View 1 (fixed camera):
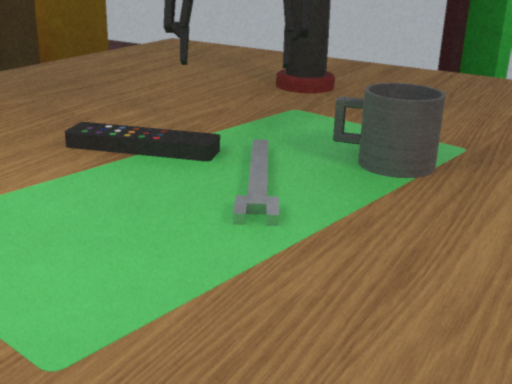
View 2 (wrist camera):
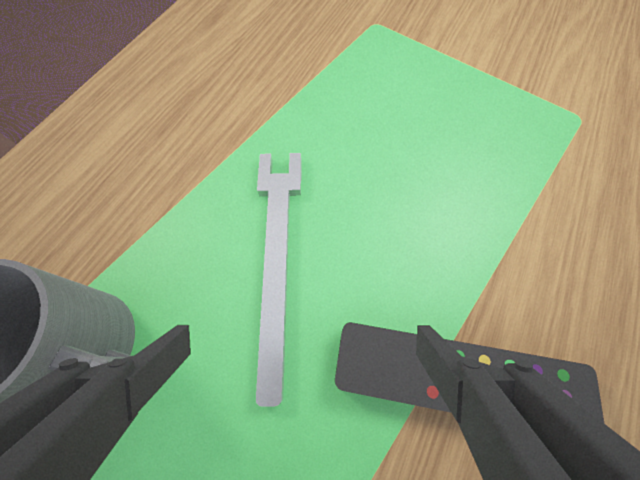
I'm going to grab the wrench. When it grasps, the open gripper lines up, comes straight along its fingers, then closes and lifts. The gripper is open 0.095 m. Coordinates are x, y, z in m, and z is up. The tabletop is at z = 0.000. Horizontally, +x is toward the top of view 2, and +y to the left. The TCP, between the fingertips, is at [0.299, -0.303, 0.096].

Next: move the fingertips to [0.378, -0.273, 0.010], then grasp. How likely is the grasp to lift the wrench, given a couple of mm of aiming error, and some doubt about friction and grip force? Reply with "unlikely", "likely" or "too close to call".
too close to call

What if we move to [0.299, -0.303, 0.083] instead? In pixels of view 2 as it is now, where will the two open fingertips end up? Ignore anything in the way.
[201, 342] and [408, 342]

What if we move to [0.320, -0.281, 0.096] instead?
[150, 291] and [361, 291]

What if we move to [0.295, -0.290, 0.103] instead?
[149, 349] and [390, 349]

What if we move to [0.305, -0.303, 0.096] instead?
[192, 325] and [414, 325]
